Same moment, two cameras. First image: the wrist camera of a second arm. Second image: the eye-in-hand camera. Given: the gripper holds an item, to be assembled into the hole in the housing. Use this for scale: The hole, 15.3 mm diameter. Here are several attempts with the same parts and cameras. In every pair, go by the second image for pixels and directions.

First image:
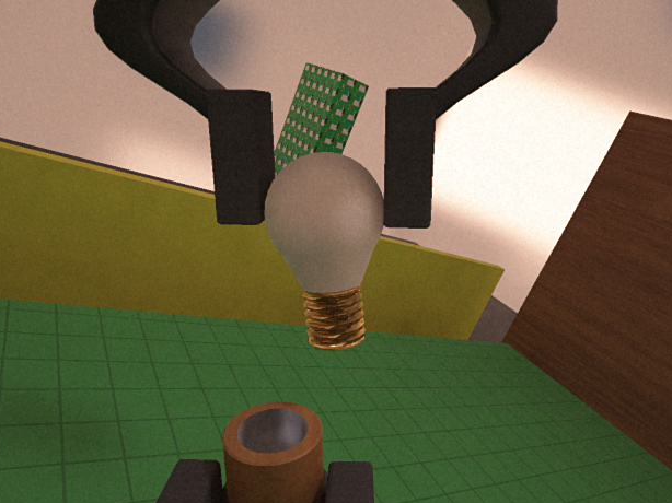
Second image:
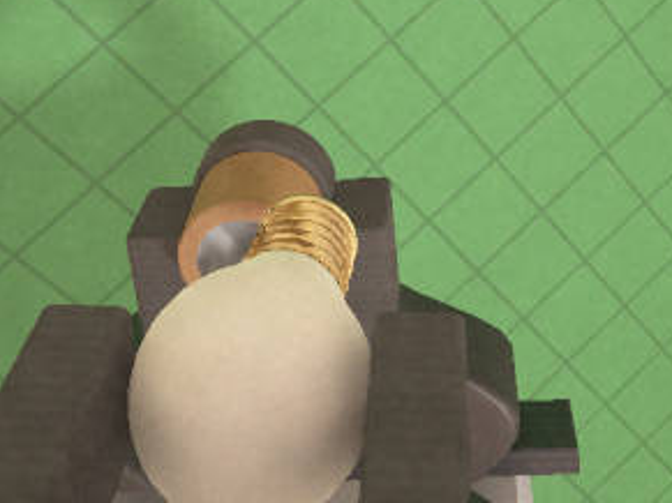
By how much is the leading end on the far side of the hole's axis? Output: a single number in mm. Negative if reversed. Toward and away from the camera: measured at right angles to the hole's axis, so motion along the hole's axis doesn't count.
-17.9

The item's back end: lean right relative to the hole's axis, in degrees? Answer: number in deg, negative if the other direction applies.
-5

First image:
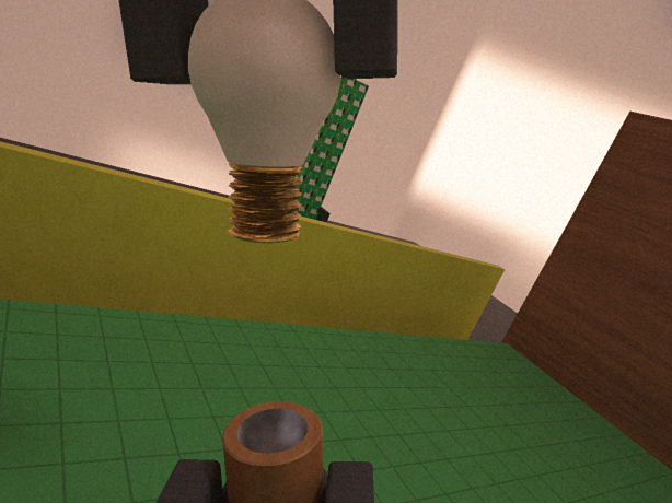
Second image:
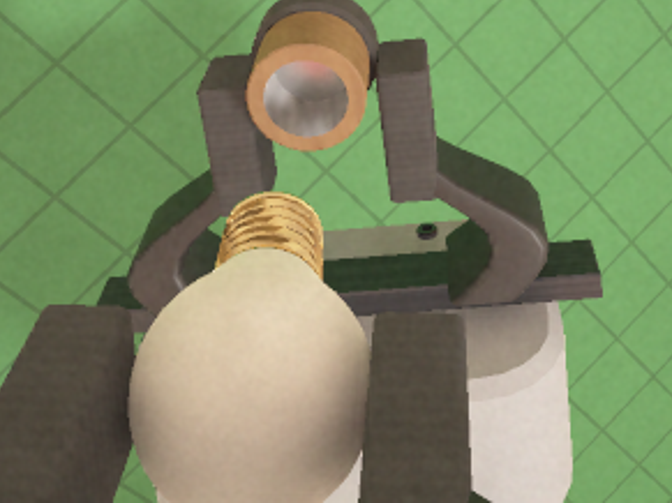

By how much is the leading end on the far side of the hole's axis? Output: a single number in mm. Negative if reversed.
-2.2

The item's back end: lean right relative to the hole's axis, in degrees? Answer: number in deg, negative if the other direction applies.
+3
